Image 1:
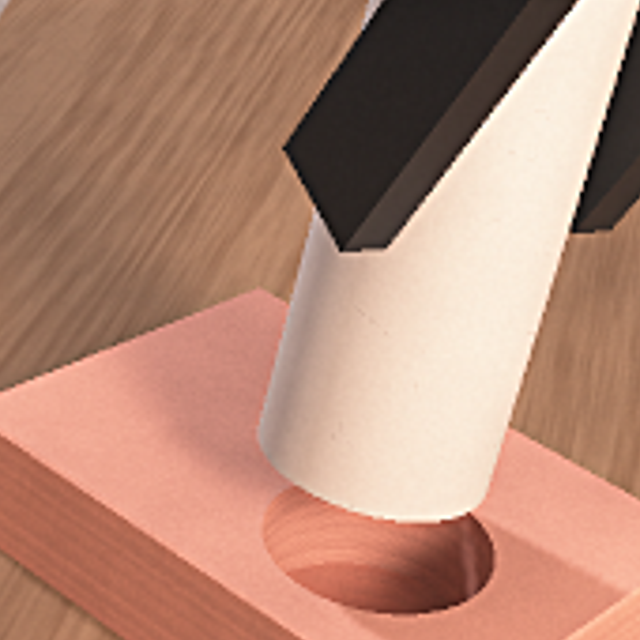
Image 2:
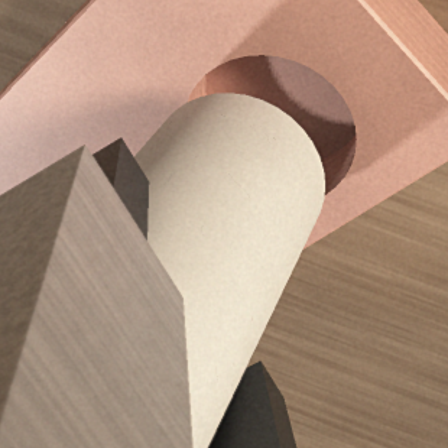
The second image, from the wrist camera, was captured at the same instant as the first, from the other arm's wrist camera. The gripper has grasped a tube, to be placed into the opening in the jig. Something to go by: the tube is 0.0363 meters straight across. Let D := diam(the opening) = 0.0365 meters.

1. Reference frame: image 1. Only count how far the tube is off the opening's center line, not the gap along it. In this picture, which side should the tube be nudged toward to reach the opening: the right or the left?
It should be nudged toward the right.
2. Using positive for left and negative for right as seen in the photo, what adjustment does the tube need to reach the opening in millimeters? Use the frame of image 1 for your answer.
-3 mm
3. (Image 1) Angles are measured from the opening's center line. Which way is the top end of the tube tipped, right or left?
It's tipped right.
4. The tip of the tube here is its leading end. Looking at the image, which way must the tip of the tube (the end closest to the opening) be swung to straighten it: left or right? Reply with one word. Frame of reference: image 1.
right
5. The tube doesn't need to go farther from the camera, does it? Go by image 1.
No, it doesn't.
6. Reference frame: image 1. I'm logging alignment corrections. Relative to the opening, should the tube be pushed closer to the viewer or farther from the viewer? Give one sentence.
It should be pushed closer to the viewer.
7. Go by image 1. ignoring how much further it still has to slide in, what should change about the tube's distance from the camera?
make it closer
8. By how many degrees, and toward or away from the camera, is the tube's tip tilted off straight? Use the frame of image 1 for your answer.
5 degrees, toward the camera.
